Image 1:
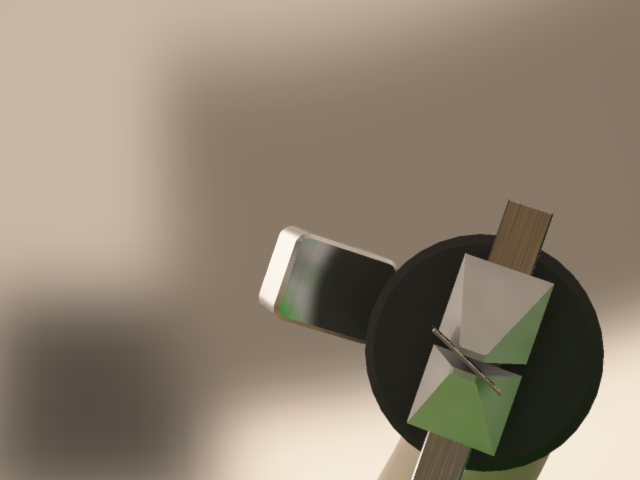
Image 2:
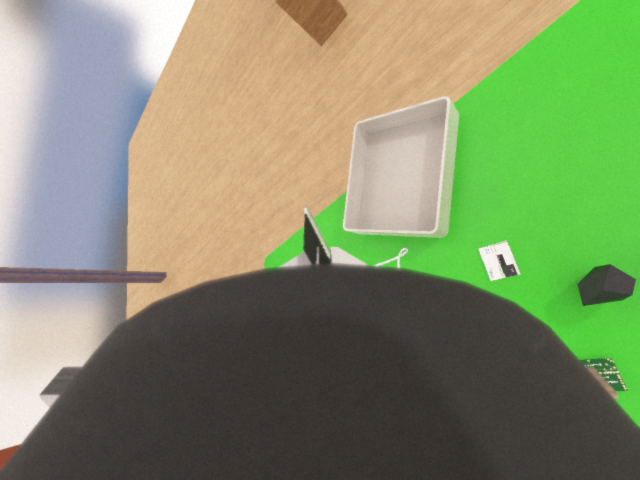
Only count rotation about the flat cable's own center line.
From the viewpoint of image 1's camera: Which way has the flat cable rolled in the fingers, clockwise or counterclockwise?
clockwise
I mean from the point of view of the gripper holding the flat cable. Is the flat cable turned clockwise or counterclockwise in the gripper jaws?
counterclockwise
